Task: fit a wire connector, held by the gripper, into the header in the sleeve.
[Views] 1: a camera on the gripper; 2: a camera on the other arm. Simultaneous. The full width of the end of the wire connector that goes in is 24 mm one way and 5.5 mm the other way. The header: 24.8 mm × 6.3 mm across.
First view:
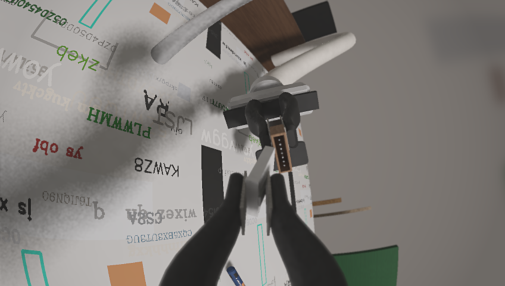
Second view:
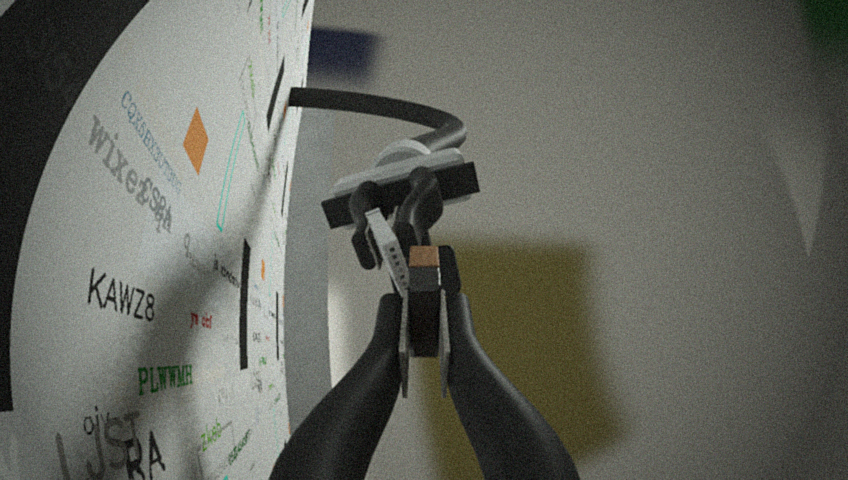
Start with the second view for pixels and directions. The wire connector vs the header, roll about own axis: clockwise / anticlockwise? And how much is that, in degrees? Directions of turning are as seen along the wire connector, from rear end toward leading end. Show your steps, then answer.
Across its leading end, its midline runs from (392, 273) to (407, 267)
Matched to the header, that would run from (392, 271) to (407, 269)
So it's rolled about 15° clockwise
Answer: clockwise, 15 degrees
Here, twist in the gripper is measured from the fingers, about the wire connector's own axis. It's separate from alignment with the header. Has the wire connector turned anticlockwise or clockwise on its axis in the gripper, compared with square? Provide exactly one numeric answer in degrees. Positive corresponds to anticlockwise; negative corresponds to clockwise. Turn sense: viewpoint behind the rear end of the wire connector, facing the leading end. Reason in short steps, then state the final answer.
Across its leading end, its midline runs from (392, 273) to (407, 267)
Square in the fingers, that would run from (392, 273) to (407, 267)
So it's rolled about 0°
Answer: 0
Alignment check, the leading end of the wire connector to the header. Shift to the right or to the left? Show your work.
Leading end at (399, 270), header at (424, 281)
Gap along the axis ≈ 3.3 mm
Pushed straight in, it lands at (399, 275)
Its miss has a component of 25.3 px to the left
Scale that way ≈ 2.93 px/mm
Offset = 25.3 / 2.93 = 8.6 mm
Answer: right
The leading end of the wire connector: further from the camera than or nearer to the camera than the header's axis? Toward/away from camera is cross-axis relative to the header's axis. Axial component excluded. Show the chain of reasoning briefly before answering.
Leading end at (399, 270), header at (424, 281)
Gap along the axis ≈ 3.3 mm
Pushed straight in, it lands at (399, 275)
Its miss has a component of 4.1 px nearer to the camera
Scale that way ≈ 2.47 px/mm
Offset = 4.1 / 2.47 = 1.7 mm
Answer: nearer
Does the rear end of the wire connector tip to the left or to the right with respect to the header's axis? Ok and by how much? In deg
left, 20 degrees
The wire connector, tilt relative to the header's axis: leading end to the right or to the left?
right
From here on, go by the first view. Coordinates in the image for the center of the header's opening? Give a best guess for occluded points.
(282, 154)
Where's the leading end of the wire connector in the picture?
(269, 163)
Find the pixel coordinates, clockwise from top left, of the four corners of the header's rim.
(273, 137), (283, 134), (290, 170), (280, 172)
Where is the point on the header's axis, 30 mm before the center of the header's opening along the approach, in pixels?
(289, 187)
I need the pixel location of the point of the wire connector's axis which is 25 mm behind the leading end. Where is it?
(254, 193)
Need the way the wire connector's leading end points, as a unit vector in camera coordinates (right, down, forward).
[0.35, -0.52, 0.78]
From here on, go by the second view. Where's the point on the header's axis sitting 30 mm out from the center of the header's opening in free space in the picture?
(424, 242)
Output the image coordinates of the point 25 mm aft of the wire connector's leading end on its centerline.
(383, 240)
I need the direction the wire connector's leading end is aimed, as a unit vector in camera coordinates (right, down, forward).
[0.33, 0.43, -0.84]
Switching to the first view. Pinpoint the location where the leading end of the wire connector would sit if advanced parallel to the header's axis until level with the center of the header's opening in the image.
(269, 160)
